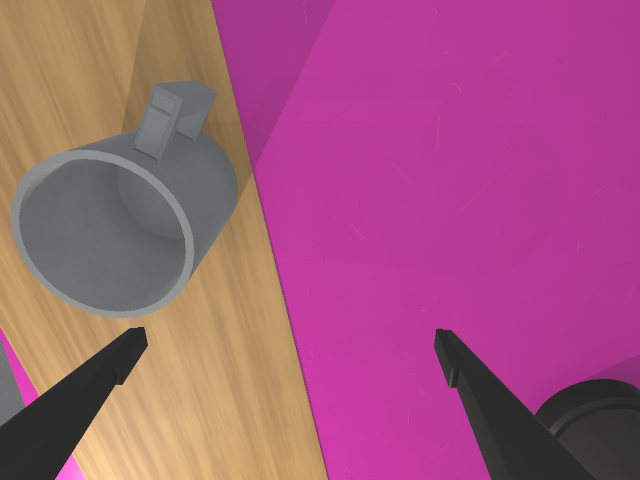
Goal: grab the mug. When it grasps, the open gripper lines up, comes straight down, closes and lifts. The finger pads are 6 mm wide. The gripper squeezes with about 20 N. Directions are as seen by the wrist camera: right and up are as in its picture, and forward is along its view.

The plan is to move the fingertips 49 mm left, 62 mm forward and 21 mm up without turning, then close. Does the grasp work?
No.
